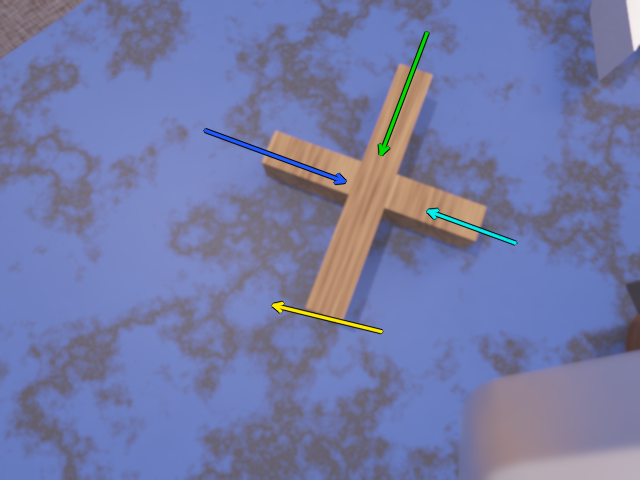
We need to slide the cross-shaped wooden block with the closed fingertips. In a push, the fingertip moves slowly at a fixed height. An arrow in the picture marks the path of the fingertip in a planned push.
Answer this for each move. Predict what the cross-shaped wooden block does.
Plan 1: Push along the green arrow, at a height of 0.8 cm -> It slides along with almost no turn.
